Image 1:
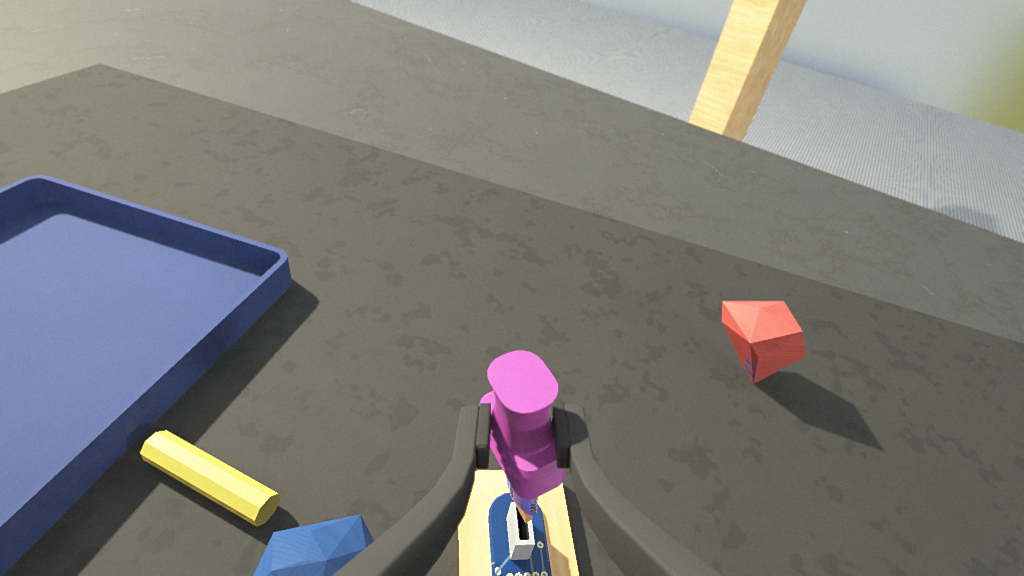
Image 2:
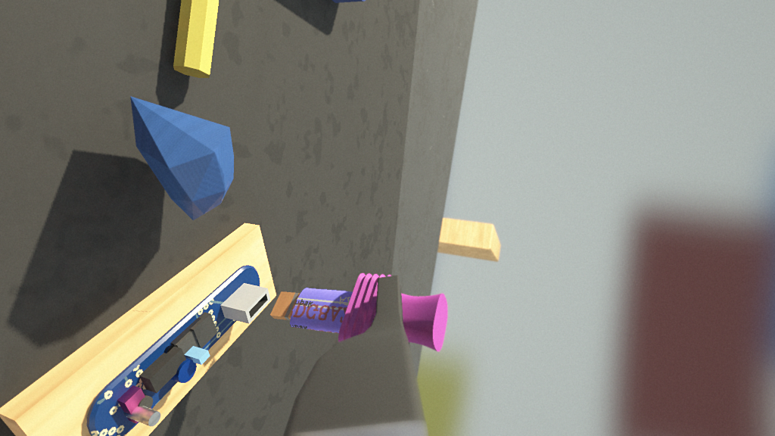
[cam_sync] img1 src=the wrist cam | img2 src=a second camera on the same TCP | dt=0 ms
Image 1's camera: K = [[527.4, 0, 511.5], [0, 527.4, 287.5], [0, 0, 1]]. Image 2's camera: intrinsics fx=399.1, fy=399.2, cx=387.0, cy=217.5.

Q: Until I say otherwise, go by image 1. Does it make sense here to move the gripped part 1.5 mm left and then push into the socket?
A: No. That move goes the wrong way. Swing the gripped part's tail end 8° right and 3° away from the camera, pivoting on its tip. Roll it 21° clockwise, as seen from its tail end. Move the gripped part 1.5 mm right. Then guide it straight in.
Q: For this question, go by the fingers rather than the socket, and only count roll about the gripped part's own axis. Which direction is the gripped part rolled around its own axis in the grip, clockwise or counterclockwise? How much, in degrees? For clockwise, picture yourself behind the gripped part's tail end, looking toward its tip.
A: Counterclockwise, 27°
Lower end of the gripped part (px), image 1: (521, 507)
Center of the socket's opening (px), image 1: (522, 522)
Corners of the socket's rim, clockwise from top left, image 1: (515, 506), (525, 505), (529, 539), (519, 540)
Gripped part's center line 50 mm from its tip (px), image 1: (522, 389)
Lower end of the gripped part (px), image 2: (277, 304)
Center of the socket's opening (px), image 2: (258, 305)
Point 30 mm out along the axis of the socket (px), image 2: (343, 325)
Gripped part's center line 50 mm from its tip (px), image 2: (429, 320)
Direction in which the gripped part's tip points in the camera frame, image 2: [-0.92, 0.00, 0.40]
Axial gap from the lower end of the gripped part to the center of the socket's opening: 6.6 mm
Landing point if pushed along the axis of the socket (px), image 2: (259, 300)
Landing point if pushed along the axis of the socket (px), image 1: (517, 519)
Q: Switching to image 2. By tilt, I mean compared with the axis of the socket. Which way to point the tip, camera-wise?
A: Toward the camera.
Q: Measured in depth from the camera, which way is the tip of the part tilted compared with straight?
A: Away from the camera
